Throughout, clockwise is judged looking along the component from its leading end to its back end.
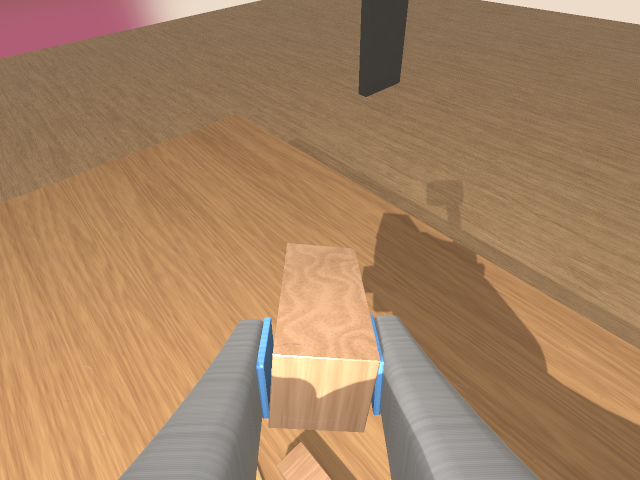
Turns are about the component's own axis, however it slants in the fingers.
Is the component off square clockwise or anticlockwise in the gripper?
anticlockwise

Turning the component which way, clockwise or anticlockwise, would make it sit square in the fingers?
clockwise
